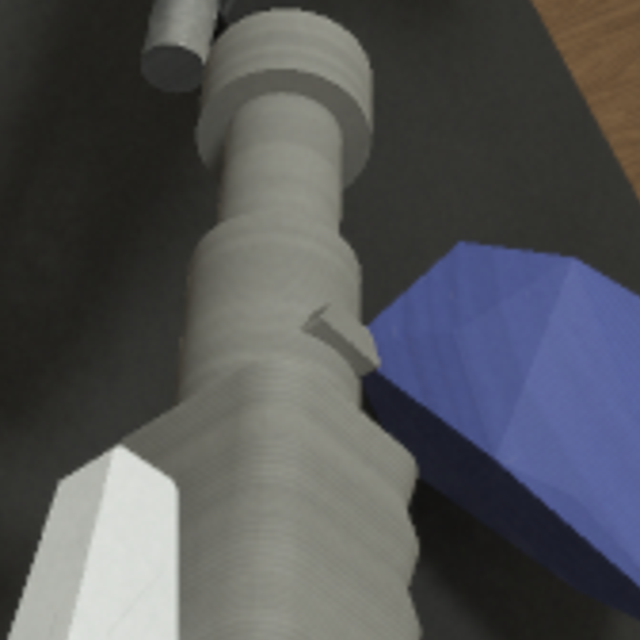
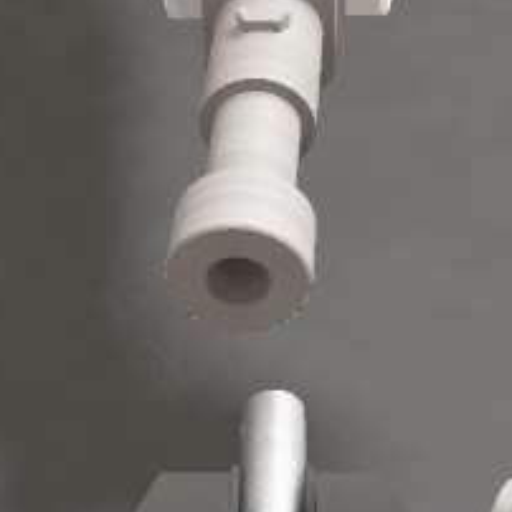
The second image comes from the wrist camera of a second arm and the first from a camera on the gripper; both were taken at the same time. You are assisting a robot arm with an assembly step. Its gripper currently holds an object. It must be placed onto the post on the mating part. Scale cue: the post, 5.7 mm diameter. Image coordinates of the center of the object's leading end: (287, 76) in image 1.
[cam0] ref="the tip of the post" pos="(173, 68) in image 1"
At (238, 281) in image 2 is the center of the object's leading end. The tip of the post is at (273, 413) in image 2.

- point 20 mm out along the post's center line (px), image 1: (136, 244)
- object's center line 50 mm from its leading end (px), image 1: (254, 582)
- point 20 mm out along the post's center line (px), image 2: (276, 287)
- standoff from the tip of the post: 5.5 mm
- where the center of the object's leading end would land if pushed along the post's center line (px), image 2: (236, 318)
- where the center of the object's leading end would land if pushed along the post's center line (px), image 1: (294, 31)

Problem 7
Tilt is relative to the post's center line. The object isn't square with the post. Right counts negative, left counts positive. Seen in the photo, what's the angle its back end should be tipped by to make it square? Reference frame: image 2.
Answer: 3°

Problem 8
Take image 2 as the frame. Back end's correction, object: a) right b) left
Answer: b

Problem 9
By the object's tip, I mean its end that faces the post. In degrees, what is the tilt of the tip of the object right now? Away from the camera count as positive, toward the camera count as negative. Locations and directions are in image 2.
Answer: +7°

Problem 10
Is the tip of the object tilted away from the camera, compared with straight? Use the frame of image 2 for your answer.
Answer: Yes

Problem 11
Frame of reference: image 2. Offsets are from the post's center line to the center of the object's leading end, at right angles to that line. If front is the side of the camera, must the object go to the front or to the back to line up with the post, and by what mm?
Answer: To the back, 11.0 mm.

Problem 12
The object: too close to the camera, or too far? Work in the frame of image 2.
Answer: Too close

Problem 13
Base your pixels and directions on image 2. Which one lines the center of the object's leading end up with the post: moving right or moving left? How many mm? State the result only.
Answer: right, 3.7 mm

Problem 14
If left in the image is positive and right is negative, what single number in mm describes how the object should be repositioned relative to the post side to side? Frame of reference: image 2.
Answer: -3.7 mm

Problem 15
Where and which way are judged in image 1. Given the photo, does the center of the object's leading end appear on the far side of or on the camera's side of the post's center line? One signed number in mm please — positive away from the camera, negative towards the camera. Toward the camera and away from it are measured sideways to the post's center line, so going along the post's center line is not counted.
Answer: -6.6

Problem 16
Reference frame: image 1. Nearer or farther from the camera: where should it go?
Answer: farther
